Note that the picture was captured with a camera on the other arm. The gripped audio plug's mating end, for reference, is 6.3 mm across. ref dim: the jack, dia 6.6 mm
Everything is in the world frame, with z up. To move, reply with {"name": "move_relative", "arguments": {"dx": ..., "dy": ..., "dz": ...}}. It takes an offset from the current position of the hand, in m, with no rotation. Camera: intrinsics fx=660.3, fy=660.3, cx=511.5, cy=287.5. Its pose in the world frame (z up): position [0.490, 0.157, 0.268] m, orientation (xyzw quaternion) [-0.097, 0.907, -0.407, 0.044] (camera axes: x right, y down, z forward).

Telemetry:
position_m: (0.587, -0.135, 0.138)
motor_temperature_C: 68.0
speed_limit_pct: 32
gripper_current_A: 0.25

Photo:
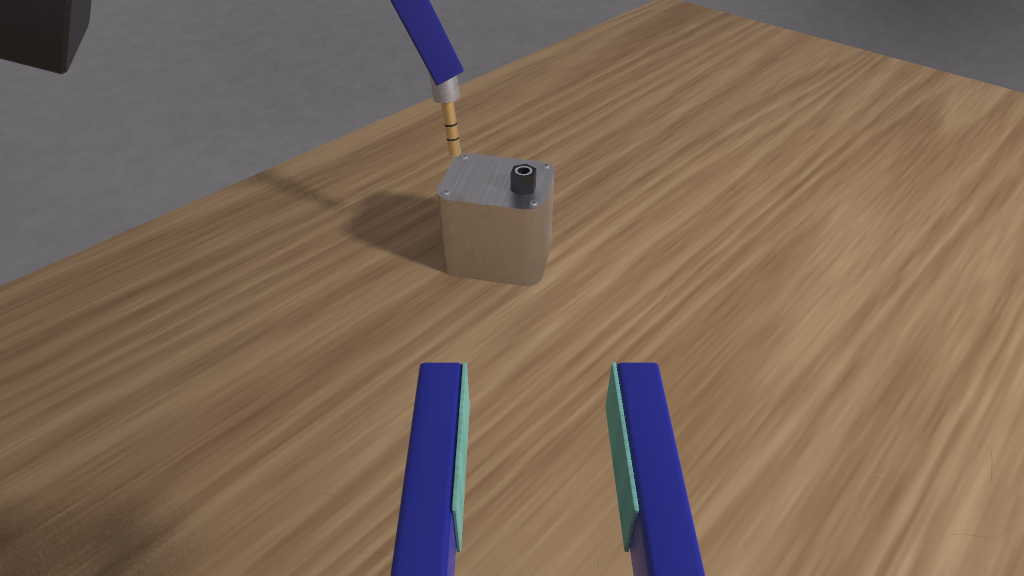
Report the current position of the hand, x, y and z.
(0.587, -0.135, 0.138)

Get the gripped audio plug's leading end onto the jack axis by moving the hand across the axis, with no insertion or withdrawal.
{"name": "move_relative", "arguments": {"dx": -0.036, "dy": 0.002, "dz": 0.000}}

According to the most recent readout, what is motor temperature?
68.0 C
